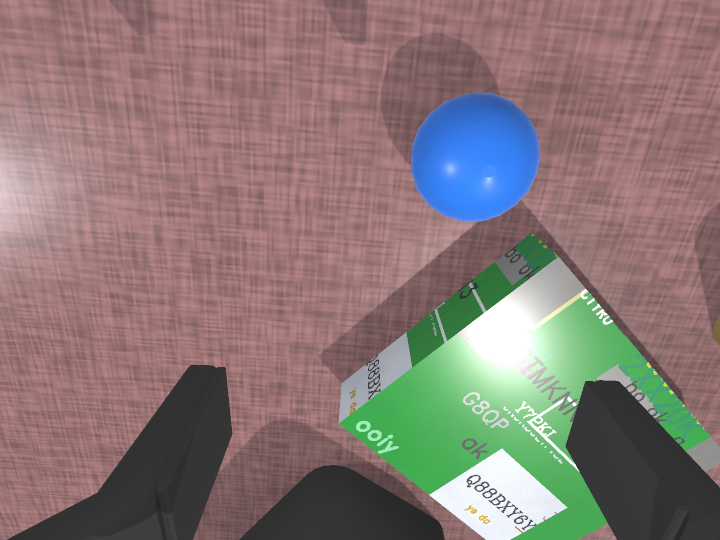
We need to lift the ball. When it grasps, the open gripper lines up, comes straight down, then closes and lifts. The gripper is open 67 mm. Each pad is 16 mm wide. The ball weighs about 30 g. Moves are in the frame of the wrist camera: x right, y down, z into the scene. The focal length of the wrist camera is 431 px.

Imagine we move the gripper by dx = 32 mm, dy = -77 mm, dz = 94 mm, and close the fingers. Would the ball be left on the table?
No.

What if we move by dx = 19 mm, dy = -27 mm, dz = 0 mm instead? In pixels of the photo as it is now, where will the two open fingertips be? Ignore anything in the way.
(328, 262) and (672, 276)

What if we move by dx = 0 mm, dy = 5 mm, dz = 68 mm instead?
(288, 356) and (478, 363)

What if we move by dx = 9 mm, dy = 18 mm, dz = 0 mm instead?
(278, 492) and (622, 504)

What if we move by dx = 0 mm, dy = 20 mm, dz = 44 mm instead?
(274, 424) and (500, 432)

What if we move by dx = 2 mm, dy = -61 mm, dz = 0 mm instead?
(239, 87) and (583, 102)

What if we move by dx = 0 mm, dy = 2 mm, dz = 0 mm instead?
(229, 412) and (574, 425)

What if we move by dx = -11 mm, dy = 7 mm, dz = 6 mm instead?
(186, 424) and (509, 436)
